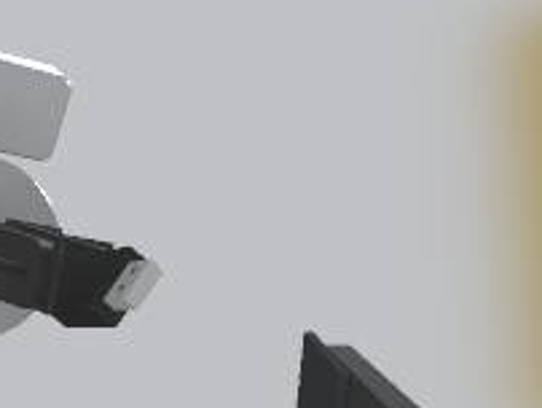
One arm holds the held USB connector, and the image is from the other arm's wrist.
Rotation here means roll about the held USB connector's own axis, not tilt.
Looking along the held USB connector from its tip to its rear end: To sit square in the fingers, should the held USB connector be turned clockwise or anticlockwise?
Anticlockwise

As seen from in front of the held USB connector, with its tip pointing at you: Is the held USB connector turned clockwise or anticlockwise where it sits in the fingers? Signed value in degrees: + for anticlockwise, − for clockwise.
-30

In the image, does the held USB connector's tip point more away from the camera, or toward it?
Toward

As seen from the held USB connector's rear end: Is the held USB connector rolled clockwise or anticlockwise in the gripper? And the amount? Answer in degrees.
30° anticlockwise
